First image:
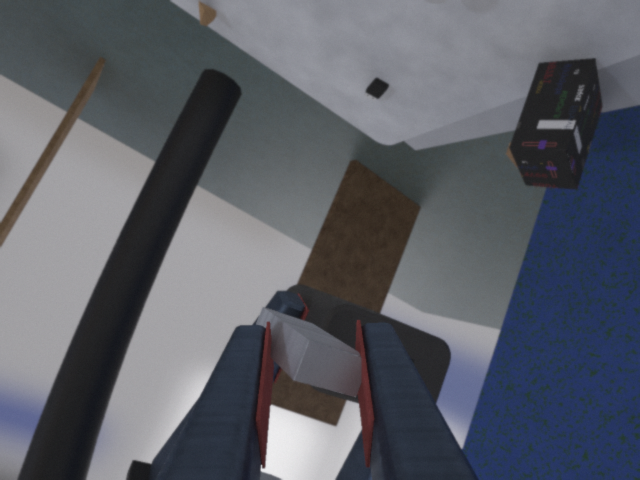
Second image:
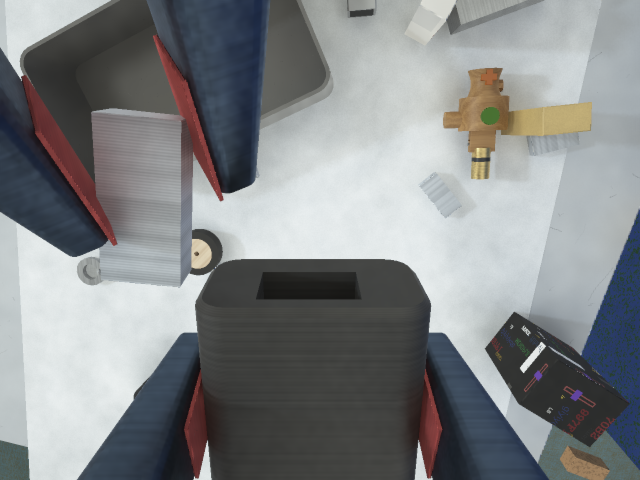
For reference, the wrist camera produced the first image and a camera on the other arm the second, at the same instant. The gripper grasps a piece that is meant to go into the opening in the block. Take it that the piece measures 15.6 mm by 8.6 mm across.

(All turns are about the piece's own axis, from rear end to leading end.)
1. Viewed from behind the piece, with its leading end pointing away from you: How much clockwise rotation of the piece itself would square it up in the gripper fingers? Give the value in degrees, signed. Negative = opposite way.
-24

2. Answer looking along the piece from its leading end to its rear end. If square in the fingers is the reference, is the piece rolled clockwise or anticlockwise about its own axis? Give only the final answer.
anticlockwise

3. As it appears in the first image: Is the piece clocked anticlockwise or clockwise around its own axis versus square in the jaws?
clockwise
